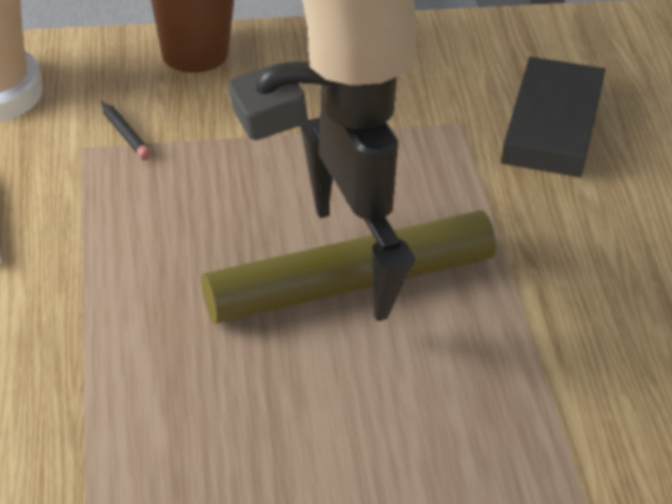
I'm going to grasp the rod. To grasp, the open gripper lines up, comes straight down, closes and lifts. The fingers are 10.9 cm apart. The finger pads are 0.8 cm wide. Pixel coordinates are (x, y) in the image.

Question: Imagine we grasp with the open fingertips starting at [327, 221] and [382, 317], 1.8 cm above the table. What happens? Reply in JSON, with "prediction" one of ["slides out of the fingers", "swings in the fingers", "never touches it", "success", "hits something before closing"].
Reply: {"prediction": "success"}
